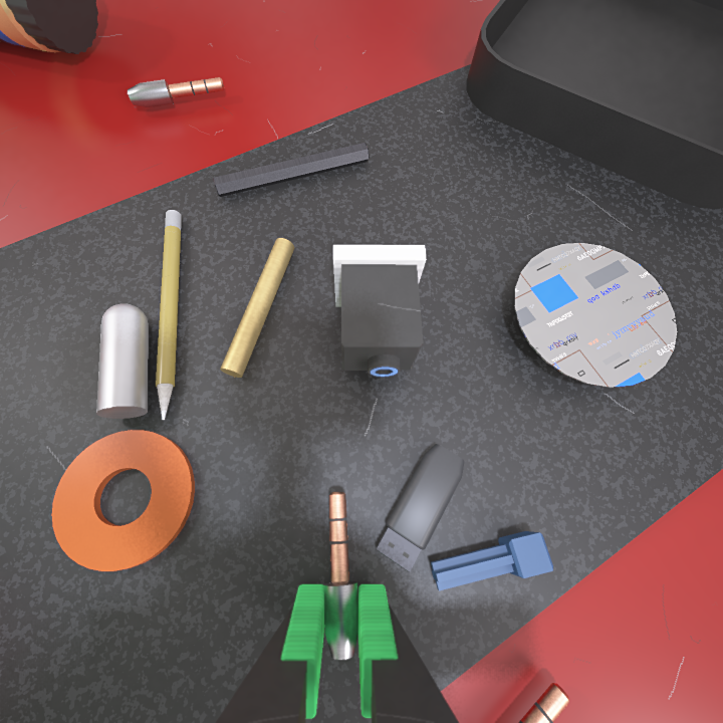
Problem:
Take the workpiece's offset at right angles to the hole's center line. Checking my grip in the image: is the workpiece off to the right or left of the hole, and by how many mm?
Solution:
Left, 18.5 mm
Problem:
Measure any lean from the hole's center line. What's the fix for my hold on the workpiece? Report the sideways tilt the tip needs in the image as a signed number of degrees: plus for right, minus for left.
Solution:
2°
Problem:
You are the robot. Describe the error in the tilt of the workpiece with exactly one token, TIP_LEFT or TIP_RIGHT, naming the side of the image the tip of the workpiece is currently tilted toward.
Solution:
TIP_LEFT
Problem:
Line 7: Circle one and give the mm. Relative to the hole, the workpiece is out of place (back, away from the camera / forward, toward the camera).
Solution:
Back, away from the camera, 10.6 mm
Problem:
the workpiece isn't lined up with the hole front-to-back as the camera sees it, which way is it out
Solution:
back, away from the camera
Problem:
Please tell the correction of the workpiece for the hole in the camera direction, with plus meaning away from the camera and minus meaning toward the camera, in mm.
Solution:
-10.6 mm
